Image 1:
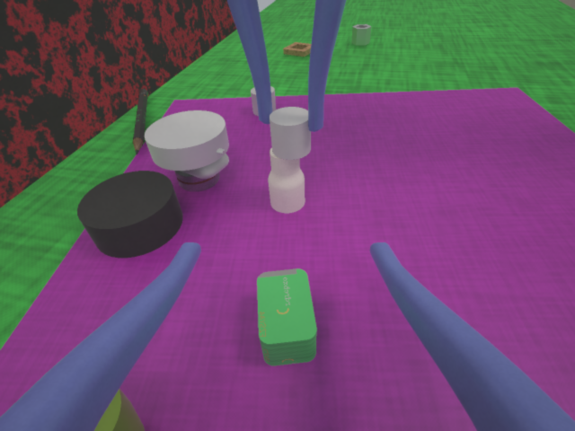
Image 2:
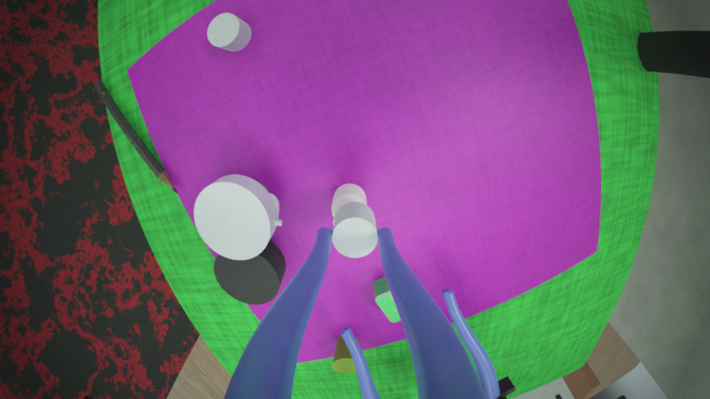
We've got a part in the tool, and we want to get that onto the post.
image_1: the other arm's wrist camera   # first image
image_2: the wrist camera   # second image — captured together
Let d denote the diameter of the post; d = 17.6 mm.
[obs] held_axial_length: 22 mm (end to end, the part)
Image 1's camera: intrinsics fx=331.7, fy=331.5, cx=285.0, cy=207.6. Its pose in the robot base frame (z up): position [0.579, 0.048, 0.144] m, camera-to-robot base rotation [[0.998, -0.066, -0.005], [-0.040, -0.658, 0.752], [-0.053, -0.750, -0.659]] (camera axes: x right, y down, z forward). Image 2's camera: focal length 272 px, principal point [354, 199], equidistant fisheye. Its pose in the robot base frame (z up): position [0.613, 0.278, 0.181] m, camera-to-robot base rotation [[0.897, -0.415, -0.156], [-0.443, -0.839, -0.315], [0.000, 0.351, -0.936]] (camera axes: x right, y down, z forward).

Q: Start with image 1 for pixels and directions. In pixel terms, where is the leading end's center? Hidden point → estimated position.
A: [291, 149]
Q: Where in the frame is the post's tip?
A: [284, 150]
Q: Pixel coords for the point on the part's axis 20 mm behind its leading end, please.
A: [290, 118]
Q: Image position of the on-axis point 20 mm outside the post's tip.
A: [282, 119]
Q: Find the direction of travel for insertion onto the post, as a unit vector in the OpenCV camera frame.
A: [0.05, 0.75, 0.66]
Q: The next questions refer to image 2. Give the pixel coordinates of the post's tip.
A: [348, 223]
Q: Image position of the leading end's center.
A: [355, 220]
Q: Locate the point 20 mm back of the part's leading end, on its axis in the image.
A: [355, 237]
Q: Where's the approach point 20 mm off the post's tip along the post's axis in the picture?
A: [347, 240]
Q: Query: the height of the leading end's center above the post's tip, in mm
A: 0 mm
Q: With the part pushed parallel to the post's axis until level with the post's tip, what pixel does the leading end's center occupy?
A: [355, 220]
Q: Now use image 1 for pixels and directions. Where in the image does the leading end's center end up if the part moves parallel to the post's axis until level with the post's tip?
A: [291, 149]
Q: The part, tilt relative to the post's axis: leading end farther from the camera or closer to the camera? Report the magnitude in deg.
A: 0°
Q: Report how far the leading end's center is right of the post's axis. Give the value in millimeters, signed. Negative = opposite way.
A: 4
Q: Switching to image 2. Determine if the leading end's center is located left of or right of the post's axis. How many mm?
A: Right, 4 mm
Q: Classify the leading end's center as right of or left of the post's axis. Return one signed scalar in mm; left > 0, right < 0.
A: -4
